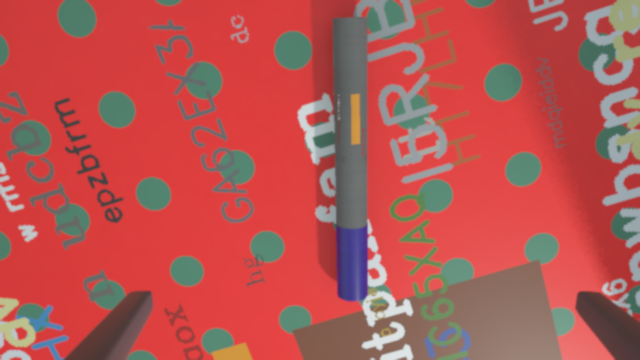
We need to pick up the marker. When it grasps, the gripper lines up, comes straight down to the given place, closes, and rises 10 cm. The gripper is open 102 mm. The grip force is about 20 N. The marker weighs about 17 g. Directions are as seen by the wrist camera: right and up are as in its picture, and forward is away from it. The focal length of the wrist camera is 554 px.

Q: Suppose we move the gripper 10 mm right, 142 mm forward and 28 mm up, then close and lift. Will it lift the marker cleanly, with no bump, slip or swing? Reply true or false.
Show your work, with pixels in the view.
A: Open fingertips: (259, 181) and (464, 181)
Their height above the table: 7 mm
Way in: clear.
The fingers overlap it by 9 mm from their tips.
Width at the pads: 16 mm
Once gripped, the pads press on it head-on.
Weight: about 17 g
Center of mass: (351, 166), 8 mm horizontally from the middle of where it's gripped
The pads can hold that.
Answer: true

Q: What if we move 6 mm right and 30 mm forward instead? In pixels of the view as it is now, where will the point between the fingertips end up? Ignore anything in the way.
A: (374, 278)

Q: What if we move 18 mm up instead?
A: (364, 226)

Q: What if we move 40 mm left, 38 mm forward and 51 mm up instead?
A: (225, 110)
